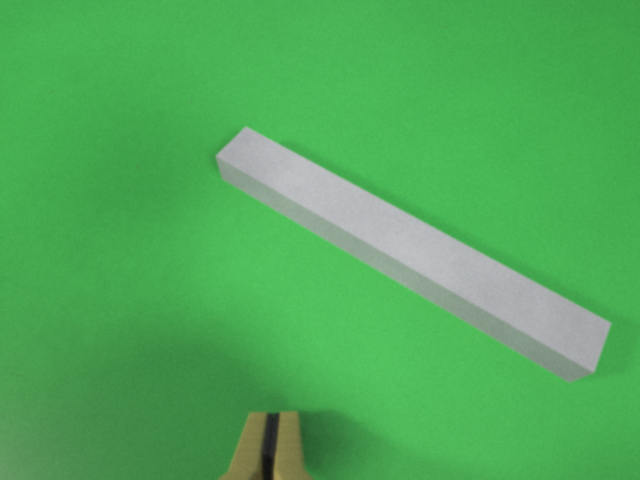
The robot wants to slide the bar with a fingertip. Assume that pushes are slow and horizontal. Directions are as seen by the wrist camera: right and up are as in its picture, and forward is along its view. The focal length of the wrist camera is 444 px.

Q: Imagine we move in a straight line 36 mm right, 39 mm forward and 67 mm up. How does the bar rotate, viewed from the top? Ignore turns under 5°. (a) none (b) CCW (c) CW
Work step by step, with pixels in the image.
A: The push goes from [274, 427] to [383, 197].
In the image, it goes mostly up.
The center of mass is at [391, 241].
The push's line passes left of the center of mass.
Pushing up, left of the center of mass, turns it clockwise.
Answer: c

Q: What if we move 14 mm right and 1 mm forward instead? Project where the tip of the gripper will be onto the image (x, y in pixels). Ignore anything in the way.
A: [326, 426]
